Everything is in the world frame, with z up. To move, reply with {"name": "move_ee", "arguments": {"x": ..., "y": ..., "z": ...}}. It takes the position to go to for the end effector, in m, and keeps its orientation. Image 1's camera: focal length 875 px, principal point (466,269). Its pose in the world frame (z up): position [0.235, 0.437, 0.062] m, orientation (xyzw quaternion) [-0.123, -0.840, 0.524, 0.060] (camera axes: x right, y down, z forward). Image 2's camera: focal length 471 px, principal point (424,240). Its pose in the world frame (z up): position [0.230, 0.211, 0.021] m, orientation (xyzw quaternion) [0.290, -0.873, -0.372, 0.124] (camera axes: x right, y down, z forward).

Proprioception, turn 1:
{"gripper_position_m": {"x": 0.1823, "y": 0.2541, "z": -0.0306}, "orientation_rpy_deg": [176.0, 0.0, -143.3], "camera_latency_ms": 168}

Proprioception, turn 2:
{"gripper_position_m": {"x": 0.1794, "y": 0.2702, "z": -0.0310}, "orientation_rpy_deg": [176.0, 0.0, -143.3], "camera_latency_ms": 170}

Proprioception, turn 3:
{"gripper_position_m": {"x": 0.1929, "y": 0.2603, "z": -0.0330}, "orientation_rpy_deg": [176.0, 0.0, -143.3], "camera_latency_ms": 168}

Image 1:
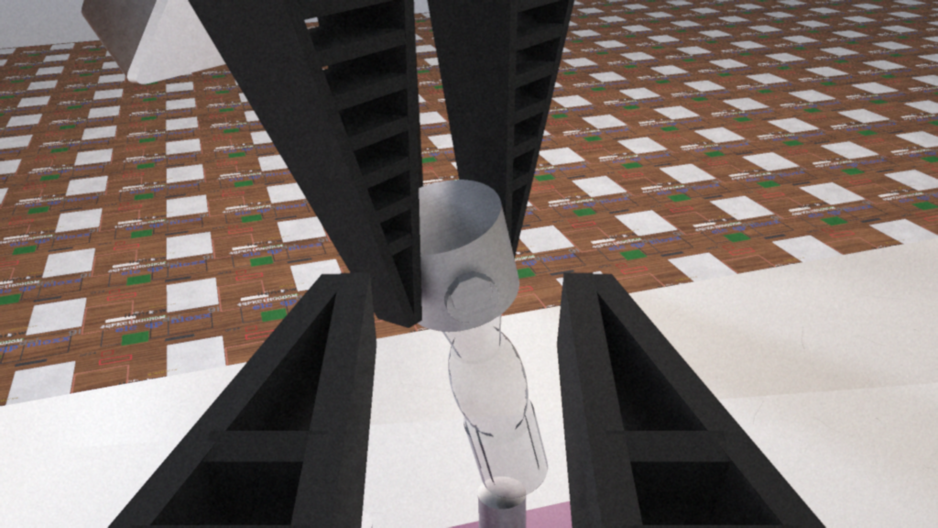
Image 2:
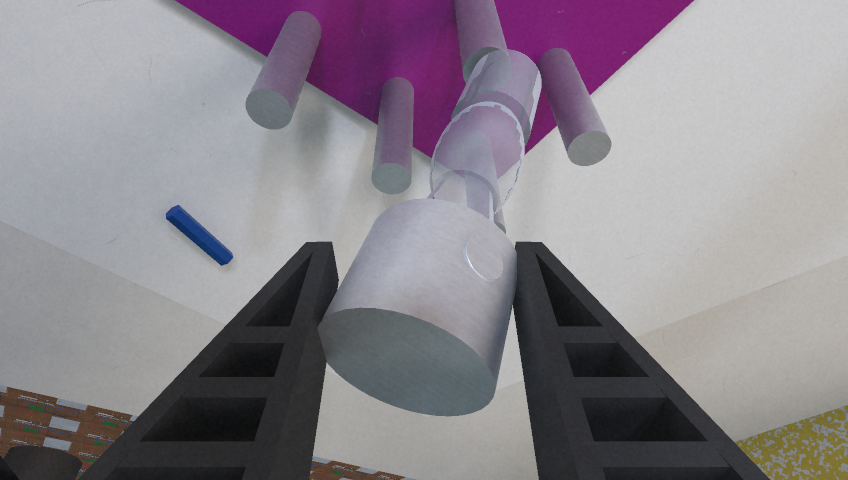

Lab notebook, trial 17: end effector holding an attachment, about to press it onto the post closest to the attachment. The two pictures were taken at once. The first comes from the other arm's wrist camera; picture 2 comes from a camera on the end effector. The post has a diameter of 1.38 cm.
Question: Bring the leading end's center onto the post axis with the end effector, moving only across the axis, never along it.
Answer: {"name": "move_ee", "arguments": {"x": 0.1973, "y": 0.2622, "z": -0.0330}}
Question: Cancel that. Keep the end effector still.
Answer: {"name": "move_ee", "arguments": {"x": 0.1929, "y": 0.2603, "z": -0.0330}}
